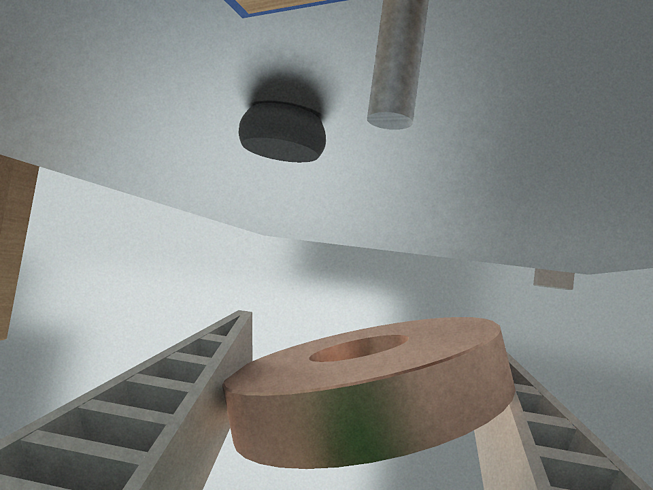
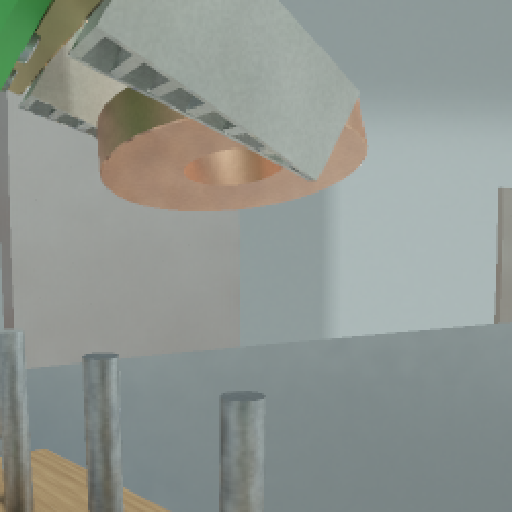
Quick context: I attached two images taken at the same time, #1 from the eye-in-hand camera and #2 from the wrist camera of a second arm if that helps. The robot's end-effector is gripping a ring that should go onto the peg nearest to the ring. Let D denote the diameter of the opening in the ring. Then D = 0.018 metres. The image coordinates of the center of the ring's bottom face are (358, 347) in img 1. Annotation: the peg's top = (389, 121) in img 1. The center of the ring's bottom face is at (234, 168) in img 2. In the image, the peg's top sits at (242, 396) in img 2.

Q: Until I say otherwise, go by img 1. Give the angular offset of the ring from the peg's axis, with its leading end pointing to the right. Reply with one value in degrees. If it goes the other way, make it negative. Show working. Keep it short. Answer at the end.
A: Leading end at (358, 347)
10 mm back along its center line: (370, 404)
If it were straight, that would be at (350, 404)
The difference has a component of 19.7 px to the right
At about 5.75 px/mm, that's 19.7 / 5.75 = 3.4 mm
Its tail end leans asin(3.4 / 10) = 20° that way, so its leading end points to the left
Final answer: -20
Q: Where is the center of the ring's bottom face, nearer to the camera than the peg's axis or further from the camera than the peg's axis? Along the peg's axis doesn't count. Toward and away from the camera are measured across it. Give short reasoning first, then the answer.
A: Img 1: leading end at (358, 347), peg at (389, 121)
Img 2: leading end at (234, 168), peg at (242, 396)
Let g be the gap along the axis, d the offset away from img 1's camera, and s the offset to the right in img 1
s ≈ -0.2 mm
In img 1 it looks 38.7 mm out along the axis: 0.93 g + 0.36 d = 38.7
In img 2 it looks -1.4 mm across the axis (right is positive): 0.94 d - 0.34 s = -1.4
Solving: g = 42.2 mm, d = -1.6 mm
Final answer: Nearer
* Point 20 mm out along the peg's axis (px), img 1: (375, 226)
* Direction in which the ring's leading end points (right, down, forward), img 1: [-0.21, -0.97, 0.08]
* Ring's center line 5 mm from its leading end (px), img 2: (231, 142)
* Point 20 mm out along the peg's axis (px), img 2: (242, 289)
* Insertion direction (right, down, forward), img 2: [0.02, 0.98, 0.22]
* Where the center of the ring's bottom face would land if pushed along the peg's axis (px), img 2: (235, 397)
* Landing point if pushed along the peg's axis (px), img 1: (389, 118)
